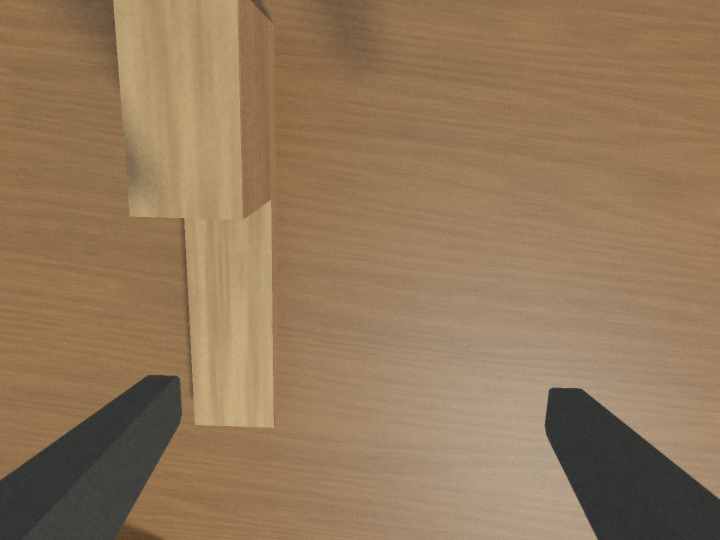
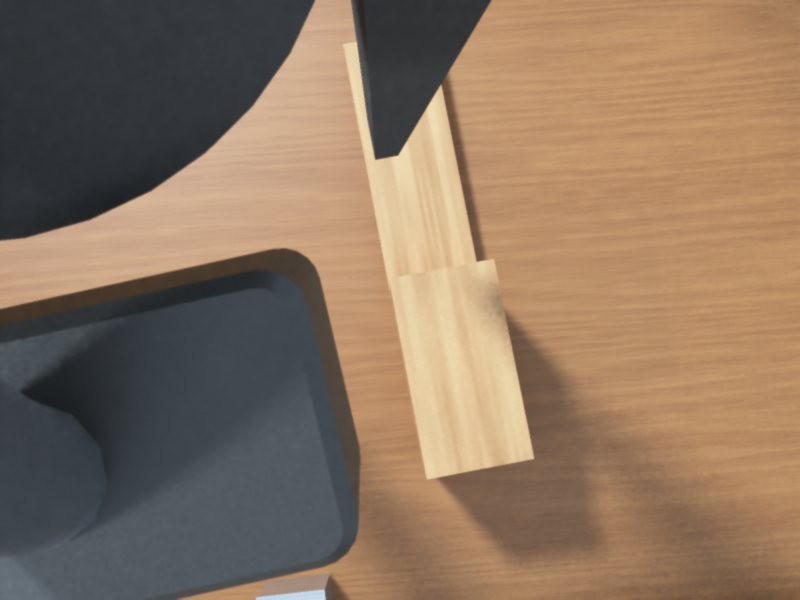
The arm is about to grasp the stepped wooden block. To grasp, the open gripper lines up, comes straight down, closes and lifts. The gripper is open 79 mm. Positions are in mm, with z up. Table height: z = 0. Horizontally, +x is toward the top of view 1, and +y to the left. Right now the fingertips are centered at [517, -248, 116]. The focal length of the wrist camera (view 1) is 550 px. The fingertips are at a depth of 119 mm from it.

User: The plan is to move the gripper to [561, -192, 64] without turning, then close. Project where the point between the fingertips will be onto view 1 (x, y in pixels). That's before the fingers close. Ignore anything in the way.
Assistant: [175, 174]

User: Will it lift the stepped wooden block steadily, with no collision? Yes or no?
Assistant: No

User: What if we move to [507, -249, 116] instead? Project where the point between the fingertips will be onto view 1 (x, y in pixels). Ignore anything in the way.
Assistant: [367, 443]

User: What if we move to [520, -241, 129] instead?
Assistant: [326, 419]

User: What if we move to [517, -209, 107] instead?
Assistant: [198, 381]
